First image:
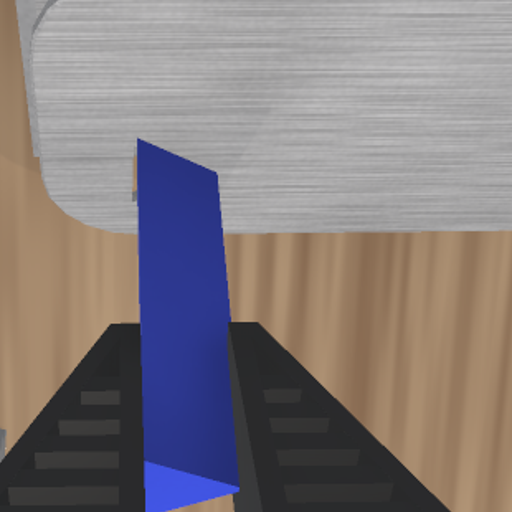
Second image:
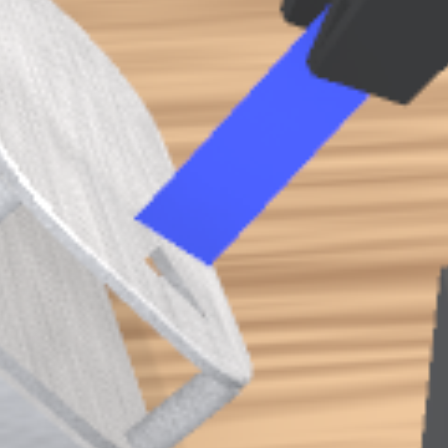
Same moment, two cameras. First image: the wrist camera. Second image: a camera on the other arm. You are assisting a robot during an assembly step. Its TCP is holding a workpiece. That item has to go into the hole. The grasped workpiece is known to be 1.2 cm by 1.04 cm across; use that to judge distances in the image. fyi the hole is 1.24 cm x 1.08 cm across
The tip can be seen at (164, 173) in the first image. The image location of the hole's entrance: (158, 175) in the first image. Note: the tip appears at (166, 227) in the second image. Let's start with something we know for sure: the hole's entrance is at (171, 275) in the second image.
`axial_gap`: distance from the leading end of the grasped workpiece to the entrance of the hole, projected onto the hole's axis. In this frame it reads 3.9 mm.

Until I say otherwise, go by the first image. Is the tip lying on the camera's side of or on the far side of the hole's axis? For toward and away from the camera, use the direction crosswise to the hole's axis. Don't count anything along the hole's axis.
camera's side
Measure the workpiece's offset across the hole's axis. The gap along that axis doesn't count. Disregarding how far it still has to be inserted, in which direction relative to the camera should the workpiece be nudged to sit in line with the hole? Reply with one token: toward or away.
away
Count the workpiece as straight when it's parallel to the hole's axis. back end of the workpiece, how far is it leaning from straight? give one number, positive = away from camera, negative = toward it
-9°
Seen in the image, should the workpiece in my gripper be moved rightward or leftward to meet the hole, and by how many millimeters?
Leftward, 1 mm
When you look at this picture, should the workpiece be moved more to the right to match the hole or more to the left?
left
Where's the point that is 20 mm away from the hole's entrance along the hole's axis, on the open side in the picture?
(164, 300)
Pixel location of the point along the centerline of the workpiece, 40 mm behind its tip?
(175, 437)
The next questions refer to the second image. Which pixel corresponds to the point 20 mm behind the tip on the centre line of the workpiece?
(276, 107)
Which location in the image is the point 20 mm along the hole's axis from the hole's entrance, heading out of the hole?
(297, 170)
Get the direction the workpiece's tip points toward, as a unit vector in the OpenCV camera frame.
[-0.63, 0.70, 0.34]
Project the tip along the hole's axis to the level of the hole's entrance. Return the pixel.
(141, 247)
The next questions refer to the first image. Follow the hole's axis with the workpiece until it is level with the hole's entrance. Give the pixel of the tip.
(162, 149)
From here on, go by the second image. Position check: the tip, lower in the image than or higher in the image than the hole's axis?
higher
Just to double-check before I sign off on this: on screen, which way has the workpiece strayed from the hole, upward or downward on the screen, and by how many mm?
Upward, 5 mm
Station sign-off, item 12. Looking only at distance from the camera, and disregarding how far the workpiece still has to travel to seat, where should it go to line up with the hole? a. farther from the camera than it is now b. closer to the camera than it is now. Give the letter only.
a
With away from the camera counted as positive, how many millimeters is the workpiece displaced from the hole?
-3 mm
